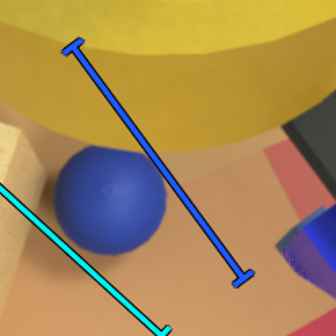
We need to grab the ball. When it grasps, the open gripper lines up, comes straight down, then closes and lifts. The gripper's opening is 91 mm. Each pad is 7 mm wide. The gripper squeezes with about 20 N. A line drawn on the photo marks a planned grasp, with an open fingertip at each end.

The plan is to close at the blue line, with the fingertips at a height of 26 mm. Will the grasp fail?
Yes
